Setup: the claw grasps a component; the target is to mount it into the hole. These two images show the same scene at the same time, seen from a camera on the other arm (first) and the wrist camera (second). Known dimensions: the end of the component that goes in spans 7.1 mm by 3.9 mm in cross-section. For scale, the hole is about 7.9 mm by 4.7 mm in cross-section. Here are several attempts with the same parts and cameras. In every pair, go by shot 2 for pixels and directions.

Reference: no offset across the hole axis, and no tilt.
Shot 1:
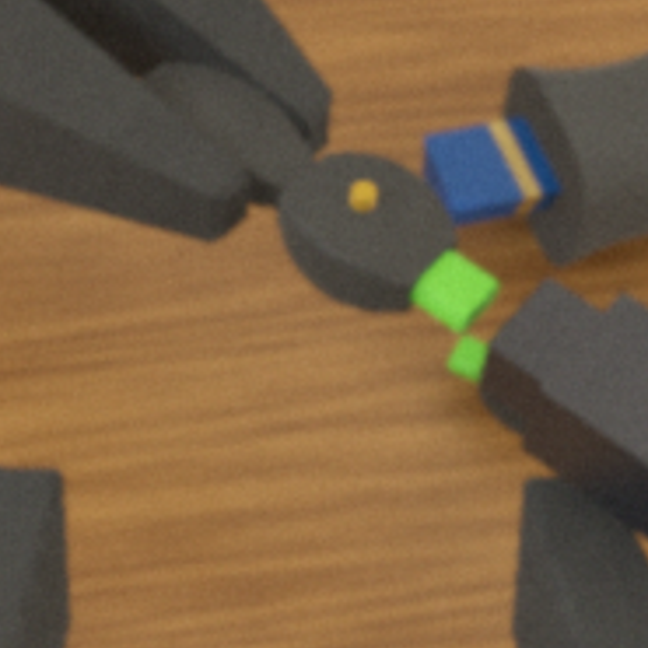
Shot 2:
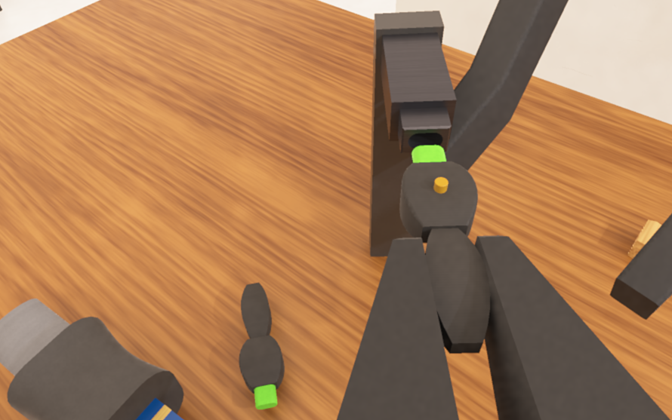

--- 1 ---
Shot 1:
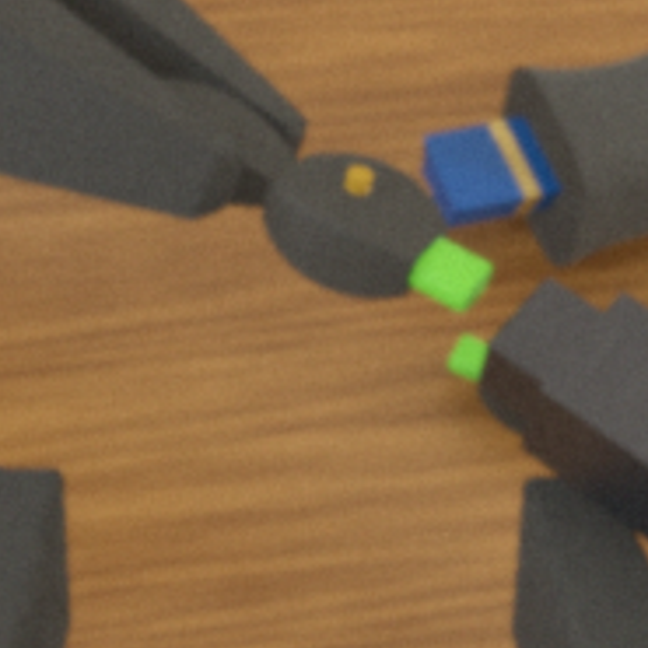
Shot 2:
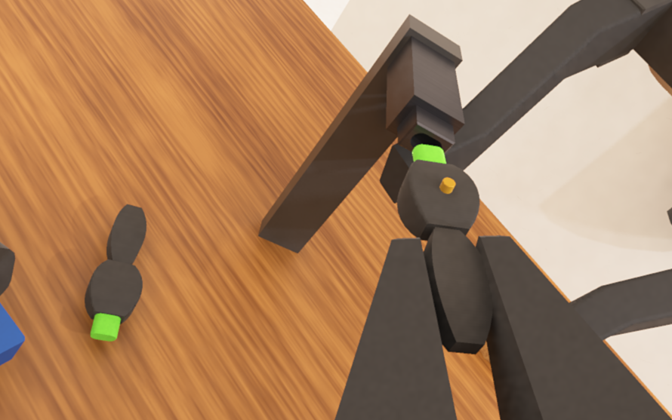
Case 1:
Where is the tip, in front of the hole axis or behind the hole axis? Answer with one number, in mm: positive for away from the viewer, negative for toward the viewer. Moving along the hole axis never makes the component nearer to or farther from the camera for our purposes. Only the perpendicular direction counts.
-1.6
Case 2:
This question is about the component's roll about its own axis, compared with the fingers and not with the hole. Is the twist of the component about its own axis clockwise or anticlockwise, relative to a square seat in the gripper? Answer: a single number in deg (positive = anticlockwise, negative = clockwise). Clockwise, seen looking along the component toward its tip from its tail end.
-14
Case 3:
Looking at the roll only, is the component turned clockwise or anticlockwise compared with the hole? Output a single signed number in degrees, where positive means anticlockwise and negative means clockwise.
18
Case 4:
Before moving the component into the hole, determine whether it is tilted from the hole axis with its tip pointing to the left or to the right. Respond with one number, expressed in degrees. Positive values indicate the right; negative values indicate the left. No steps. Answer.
-5
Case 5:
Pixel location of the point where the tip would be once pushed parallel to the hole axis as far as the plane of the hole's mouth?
(426, 138)

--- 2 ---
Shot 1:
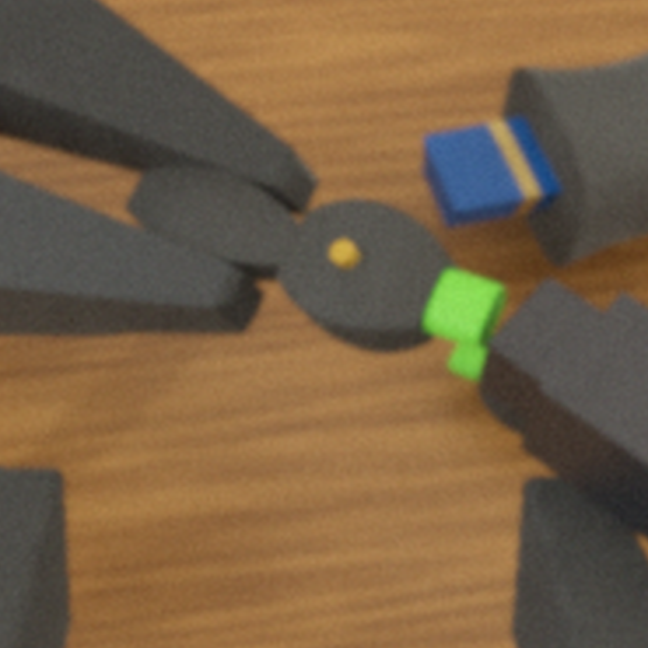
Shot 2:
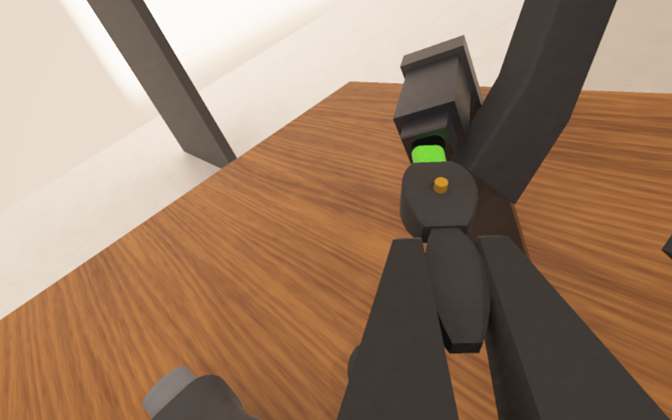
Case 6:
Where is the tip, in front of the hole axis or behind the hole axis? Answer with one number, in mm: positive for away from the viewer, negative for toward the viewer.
0.2
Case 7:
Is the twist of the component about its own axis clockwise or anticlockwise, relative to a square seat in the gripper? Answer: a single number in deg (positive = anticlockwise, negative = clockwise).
0
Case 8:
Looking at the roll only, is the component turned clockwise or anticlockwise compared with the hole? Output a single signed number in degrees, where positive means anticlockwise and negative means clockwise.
-23
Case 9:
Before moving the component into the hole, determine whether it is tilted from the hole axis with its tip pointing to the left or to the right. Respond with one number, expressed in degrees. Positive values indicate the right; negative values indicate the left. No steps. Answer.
-13
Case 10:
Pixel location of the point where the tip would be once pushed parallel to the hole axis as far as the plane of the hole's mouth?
(428, 146)
